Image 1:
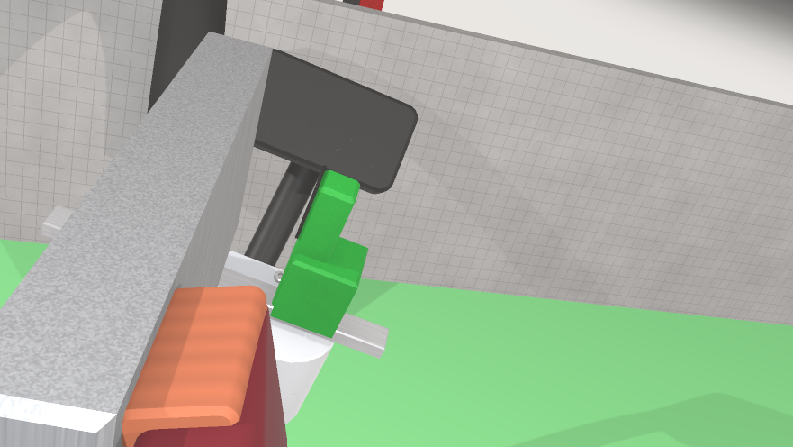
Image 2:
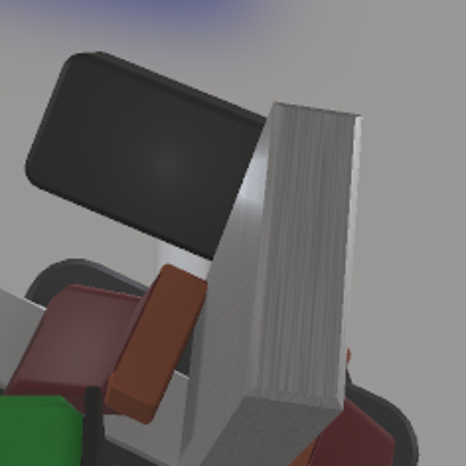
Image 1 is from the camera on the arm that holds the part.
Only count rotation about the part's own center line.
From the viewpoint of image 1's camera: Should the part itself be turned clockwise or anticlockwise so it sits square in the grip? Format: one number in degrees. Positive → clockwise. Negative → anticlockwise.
-17.2
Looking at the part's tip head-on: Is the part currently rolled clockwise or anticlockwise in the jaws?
Anticlockwise
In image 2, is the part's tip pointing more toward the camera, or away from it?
Toward
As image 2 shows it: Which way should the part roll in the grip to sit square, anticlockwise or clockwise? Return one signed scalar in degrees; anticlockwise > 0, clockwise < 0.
-17.2
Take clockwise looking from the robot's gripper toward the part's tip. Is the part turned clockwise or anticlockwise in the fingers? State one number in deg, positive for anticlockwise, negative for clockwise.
-17.2
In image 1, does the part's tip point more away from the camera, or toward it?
Away
